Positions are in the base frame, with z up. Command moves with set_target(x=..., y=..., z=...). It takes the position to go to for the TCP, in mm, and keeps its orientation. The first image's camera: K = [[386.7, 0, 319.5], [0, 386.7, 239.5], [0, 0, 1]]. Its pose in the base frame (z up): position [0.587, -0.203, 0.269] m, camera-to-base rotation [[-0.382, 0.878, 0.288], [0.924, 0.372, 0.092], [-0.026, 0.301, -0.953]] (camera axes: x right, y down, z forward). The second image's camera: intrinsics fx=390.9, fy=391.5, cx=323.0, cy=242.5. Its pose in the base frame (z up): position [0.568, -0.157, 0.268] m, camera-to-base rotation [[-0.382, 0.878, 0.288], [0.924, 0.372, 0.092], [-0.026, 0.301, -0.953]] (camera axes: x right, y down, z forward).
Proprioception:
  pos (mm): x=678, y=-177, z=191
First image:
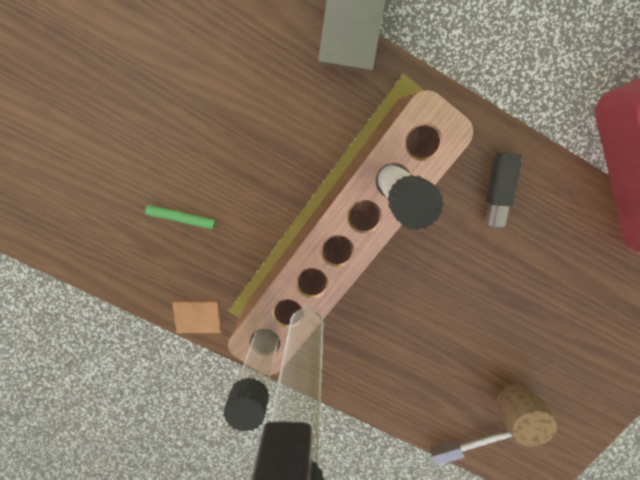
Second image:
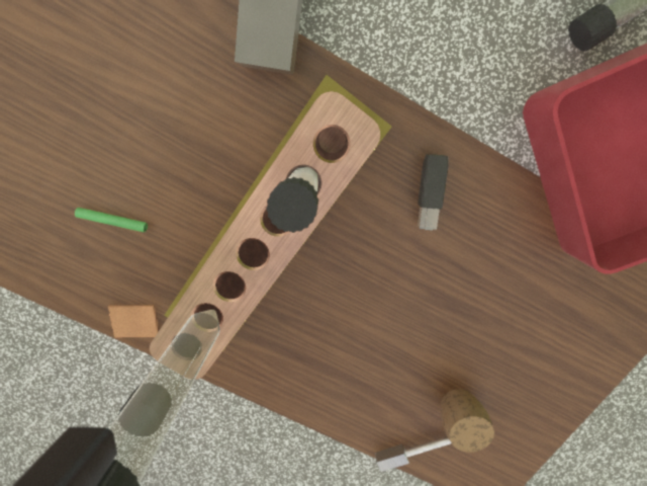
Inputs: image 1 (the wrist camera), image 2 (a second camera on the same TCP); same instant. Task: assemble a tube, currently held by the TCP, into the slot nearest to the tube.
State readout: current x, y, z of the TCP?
x=678, y=-177, z=191
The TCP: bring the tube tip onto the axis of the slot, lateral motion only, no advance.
set_target(x=678, y=-177, z=191)
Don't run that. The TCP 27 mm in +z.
set_target(x=678, y=-177, z=218)
